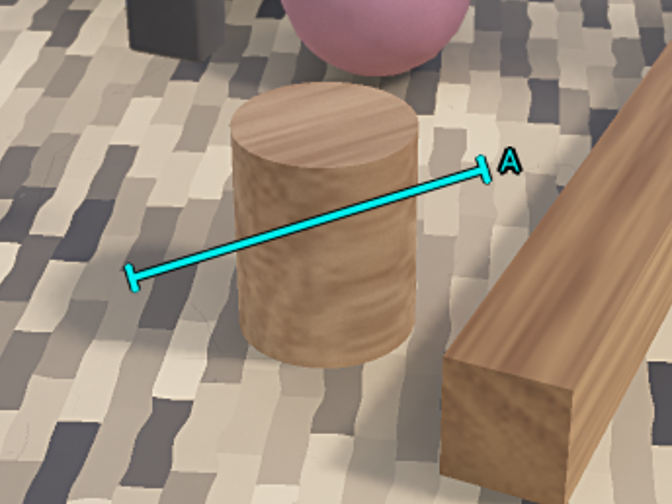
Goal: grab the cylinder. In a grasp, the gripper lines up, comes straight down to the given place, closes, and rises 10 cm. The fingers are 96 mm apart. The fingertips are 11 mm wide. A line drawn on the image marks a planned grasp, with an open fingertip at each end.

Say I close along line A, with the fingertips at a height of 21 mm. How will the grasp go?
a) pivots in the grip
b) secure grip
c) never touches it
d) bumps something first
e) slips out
b
